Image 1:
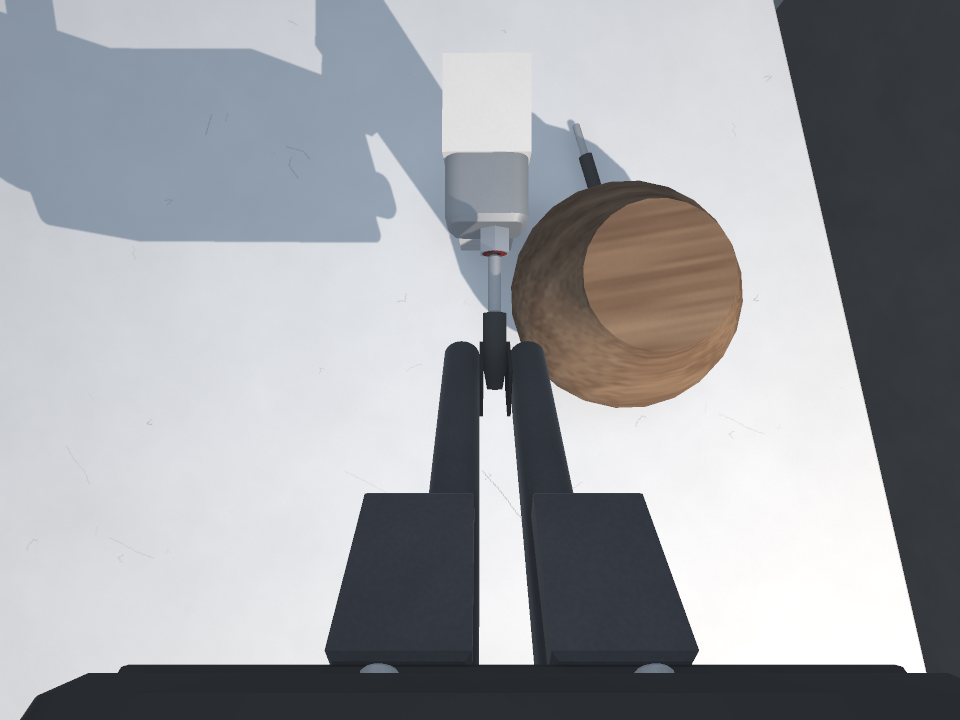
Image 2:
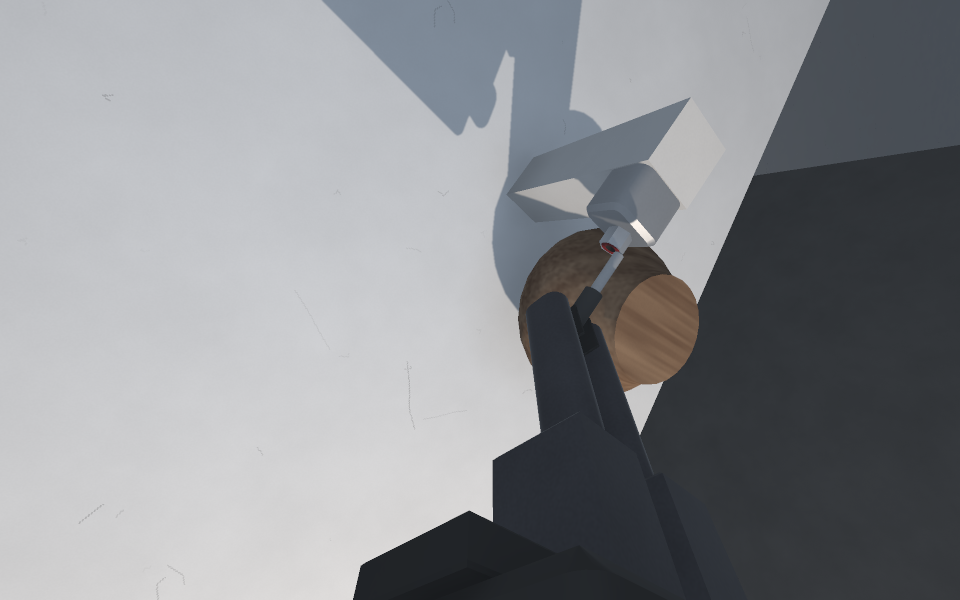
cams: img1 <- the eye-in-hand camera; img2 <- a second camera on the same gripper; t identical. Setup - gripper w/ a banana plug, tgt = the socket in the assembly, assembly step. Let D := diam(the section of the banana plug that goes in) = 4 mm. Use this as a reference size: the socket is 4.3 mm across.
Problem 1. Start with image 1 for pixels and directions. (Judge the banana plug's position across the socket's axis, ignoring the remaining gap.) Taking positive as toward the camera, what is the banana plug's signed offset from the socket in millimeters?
+6.9 mm
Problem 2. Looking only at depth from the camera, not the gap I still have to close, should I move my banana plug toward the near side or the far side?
Toward the far side.
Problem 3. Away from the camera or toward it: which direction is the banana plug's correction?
Away from the camera.
